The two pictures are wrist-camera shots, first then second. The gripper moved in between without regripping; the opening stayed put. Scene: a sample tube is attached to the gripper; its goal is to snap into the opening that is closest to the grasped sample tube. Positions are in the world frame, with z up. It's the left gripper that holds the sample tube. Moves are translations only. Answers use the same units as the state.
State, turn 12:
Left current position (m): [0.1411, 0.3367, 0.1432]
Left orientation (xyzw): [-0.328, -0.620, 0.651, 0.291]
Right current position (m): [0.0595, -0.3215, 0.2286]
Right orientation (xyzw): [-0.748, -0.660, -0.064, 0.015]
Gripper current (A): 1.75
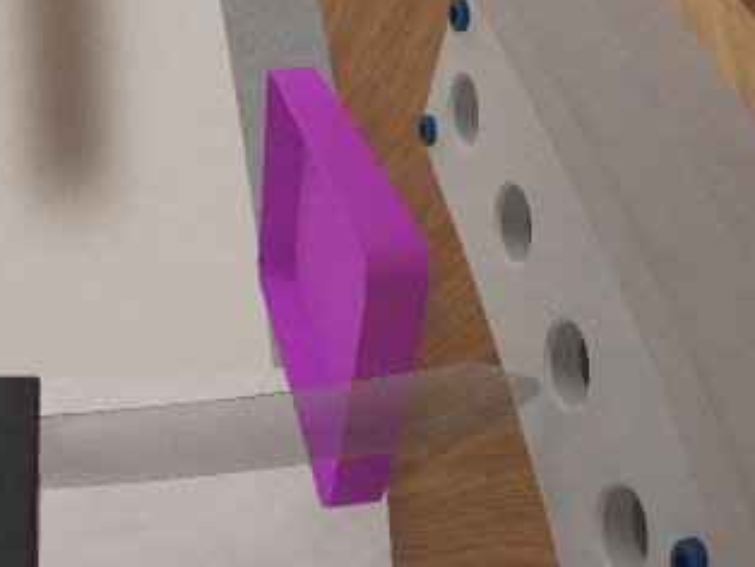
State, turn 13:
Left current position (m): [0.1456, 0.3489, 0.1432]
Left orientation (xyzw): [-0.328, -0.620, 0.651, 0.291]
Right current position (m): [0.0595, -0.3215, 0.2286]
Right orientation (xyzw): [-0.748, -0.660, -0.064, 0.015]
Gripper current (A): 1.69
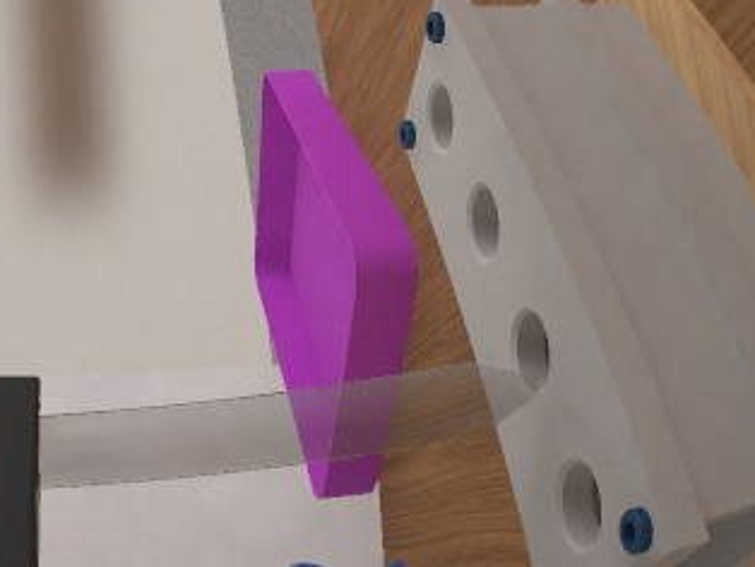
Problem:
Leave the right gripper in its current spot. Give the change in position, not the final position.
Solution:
[0.0000, 0.0000, 0.0000]
